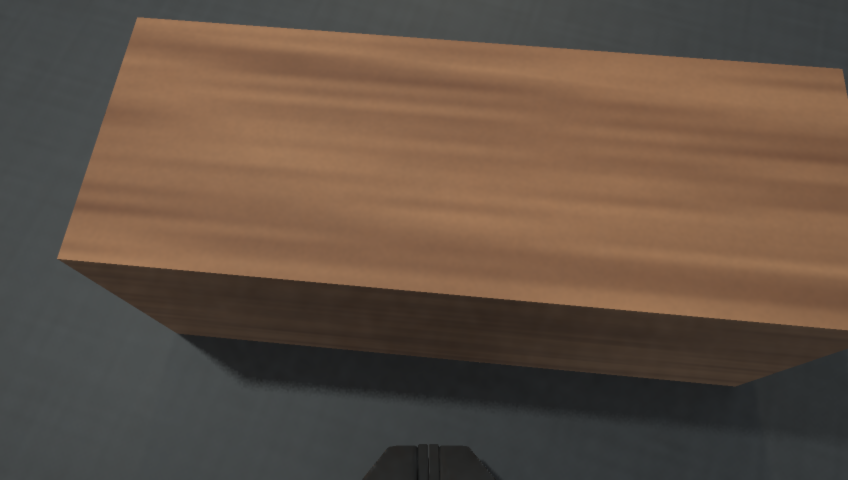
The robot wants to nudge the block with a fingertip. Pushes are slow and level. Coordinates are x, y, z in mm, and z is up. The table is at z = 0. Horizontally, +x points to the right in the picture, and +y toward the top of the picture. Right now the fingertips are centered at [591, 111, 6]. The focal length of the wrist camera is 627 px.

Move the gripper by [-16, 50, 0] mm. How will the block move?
It slides, and turns clockwise by about 30° (seen from above).

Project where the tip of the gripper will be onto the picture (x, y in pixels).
[345, 188]

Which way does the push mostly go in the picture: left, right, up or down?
up

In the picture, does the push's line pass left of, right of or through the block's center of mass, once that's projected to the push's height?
Left of it

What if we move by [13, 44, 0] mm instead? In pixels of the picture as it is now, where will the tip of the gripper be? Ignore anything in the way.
[494, 215]

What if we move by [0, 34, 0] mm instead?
[428, 266]
